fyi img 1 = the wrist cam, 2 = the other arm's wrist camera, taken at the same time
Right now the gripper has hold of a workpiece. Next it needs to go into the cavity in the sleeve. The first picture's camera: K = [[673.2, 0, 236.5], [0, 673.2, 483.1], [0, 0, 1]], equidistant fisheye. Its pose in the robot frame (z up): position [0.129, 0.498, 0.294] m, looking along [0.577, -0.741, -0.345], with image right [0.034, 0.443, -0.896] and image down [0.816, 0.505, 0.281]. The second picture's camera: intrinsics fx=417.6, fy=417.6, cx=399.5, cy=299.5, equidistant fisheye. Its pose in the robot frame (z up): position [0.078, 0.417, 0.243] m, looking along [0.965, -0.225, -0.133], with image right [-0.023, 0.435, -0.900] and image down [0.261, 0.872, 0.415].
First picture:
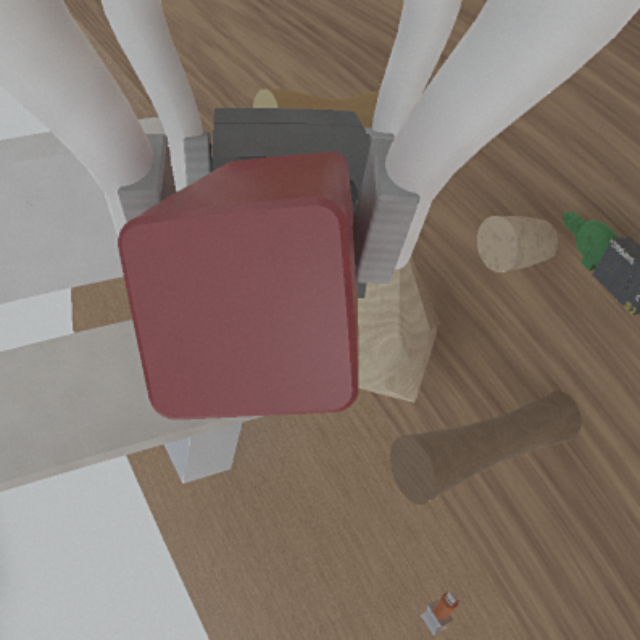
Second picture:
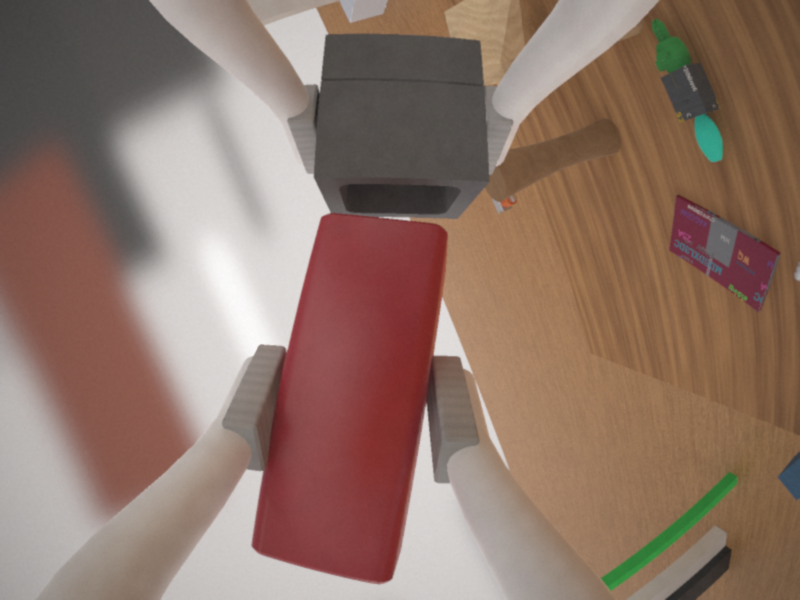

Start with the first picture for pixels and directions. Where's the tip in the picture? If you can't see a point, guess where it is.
[289, 217]
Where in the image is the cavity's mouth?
[294, 230]
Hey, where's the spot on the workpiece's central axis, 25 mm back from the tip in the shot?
[275, 244]
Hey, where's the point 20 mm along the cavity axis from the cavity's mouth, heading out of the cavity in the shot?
[302, 278]
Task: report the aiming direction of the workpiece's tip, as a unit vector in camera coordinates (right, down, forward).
[0.16, -0.54, 0.83]
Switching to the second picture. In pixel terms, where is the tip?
[388, 245]
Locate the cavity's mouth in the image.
[398, 200]
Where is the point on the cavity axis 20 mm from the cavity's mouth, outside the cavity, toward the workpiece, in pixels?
[397, 286]
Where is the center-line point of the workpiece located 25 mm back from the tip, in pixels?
[365, 364]
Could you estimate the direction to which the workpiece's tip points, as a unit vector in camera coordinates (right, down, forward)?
[0.16, -0.94, 0.30]
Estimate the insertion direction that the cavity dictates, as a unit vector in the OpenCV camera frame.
[0.01, -1.00, 0.03]
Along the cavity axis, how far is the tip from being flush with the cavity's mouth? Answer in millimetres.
12.0 mm
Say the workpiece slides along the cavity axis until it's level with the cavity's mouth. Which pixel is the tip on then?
[389, 189]
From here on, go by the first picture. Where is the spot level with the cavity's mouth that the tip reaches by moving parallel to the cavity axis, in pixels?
[284, 192]
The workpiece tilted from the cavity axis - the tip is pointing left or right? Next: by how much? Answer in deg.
6° right
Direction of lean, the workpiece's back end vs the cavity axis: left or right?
left
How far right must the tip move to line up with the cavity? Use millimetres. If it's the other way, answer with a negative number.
0.5
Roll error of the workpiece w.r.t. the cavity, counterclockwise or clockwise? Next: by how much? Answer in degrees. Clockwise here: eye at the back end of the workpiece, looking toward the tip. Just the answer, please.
9° counterclockwise
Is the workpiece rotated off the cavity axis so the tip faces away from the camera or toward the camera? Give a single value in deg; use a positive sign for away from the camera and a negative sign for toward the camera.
17
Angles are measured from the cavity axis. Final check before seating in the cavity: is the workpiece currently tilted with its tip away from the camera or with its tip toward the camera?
It is tilted with its tip 17° away from the camera.
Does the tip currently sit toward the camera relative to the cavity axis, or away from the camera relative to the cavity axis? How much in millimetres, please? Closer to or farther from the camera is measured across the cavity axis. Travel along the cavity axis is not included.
9.4 mm toward
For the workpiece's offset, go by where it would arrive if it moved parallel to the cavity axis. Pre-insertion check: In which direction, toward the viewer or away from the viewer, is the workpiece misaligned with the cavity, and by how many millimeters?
Toward the viewer, 9.4 mm
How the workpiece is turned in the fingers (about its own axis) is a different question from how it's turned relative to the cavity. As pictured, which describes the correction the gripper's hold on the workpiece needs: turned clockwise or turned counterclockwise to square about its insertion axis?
It needs to be turned clockwise.
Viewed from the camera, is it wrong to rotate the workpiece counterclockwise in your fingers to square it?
Yes
